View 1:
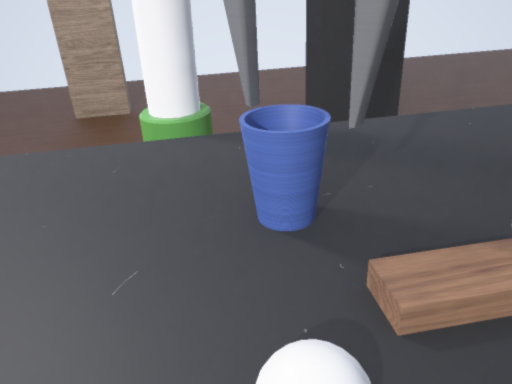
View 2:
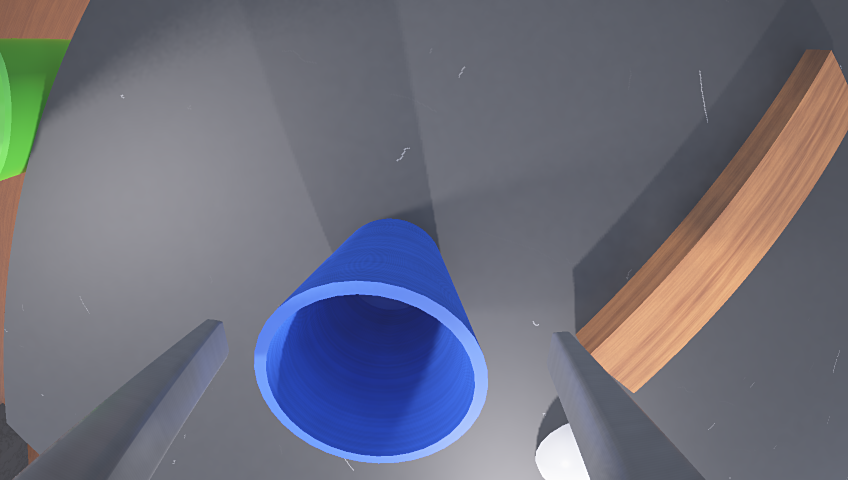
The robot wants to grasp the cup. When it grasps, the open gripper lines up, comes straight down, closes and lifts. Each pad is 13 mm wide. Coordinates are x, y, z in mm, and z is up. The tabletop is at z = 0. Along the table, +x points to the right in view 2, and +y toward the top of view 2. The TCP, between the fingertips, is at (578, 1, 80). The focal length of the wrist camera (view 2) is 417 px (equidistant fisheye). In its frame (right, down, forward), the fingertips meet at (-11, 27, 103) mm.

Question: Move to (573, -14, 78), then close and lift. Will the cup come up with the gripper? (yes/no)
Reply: yes

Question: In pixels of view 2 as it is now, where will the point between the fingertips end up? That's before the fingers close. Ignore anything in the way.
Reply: (368, 387)

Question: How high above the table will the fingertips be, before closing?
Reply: 78 mm
